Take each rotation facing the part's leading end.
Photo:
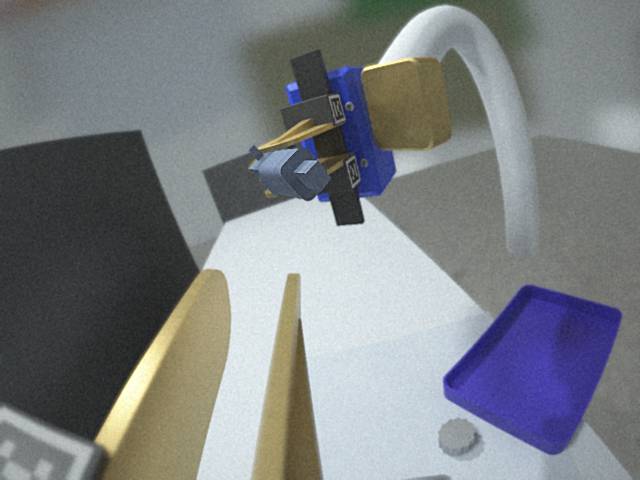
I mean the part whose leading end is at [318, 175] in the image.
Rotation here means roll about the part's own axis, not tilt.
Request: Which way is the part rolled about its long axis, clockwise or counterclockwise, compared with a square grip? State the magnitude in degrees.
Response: counterclockwise, 26°

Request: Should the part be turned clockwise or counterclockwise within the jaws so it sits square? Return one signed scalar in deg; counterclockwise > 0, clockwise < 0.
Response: -26
